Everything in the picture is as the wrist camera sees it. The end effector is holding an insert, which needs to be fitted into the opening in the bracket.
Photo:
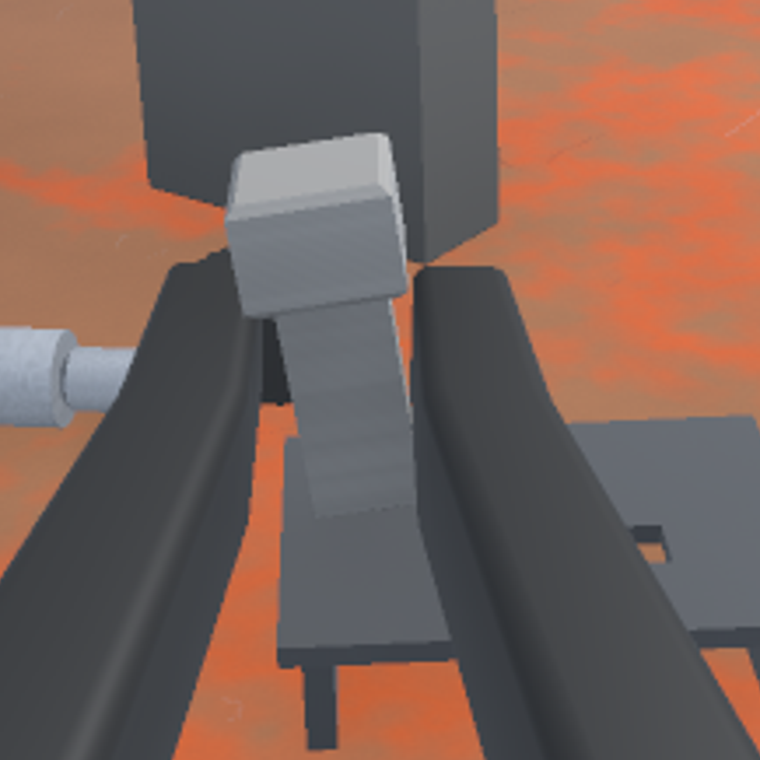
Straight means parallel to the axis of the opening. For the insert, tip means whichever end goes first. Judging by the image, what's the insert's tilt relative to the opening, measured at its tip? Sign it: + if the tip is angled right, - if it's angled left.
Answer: 7°

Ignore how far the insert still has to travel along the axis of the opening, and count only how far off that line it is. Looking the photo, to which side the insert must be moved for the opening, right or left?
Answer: Right

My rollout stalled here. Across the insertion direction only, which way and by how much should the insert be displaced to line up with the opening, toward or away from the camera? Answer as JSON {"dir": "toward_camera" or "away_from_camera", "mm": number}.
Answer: {"dir": "toward_camera", "mm": 5.8}

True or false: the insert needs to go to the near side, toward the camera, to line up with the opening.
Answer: True
